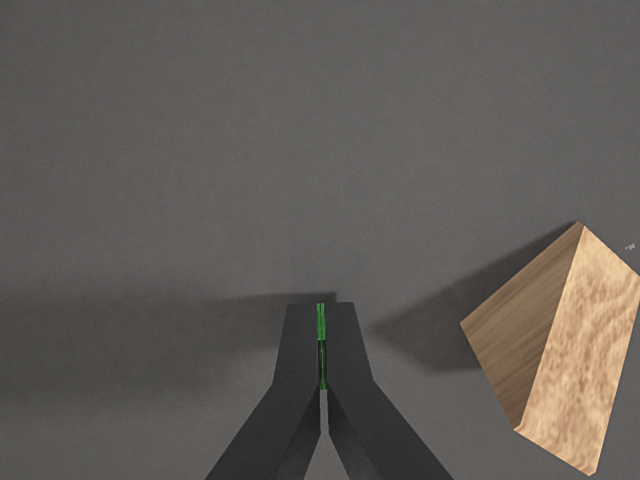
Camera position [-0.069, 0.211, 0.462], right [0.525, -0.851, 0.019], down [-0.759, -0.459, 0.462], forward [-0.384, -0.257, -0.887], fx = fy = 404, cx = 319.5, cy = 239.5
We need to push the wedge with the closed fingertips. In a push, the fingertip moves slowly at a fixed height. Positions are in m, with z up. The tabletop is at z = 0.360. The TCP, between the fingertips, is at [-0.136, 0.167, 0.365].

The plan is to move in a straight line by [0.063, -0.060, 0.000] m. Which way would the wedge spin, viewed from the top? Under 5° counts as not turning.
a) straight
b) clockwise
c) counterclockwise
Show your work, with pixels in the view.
The push goes from [321, 328] to [618, 263].
In the view, it goes mostly right.
The center of mass is at [551, 342]. Projected to the push's height, it's at [537, 324].
The push's line passes above the center of mass.
Pushing right, above the center of mass, turns it clockwise.
Answer: b

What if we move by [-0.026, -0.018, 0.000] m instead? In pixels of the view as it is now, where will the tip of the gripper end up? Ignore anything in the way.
[325, 401]
